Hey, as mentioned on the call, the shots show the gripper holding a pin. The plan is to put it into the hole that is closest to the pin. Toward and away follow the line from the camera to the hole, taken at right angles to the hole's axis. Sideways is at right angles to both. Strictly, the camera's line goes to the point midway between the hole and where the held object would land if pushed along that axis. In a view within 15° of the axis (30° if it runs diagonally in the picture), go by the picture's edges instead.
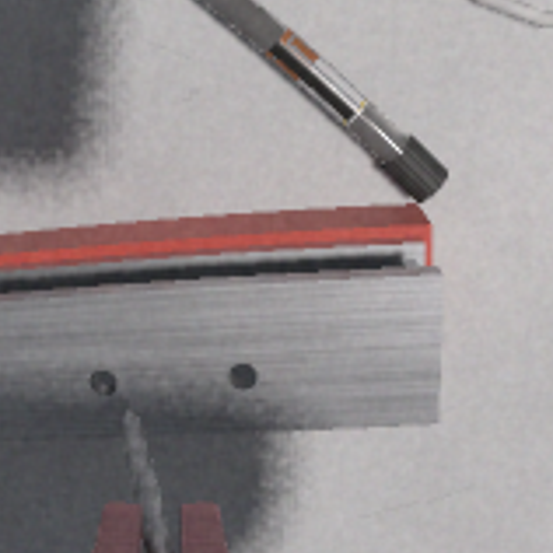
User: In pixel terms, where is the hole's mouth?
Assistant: [103, 383]
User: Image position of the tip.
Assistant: [128, 410]
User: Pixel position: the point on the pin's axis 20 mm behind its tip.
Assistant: [139, 462]
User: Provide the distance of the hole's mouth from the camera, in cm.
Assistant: 16.5 cm
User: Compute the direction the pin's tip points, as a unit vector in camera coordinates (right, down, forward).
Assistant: [-0.14, -0.39, 0.91]
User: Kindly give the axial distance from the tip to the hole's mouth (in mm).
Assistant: 7 mm
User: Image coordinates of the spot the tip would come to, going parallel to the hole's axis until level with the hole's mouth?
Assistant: [134, 394]
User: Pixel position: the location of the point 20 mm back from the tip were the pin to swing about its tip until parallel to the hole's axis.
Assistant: [109, 465]
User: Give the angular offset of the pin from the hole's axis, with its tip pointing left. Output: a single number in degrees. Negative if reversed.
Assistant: +13.8
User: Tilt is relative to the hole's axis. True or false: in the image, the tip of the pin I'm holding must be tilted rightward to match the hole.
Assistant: True
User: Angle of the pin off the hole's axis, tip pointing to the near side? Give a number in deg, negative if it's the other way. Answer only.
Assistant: -7.3
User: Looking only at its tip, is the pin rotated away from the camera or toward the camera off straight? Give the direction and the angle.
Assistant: Away from the camera, 7.3°
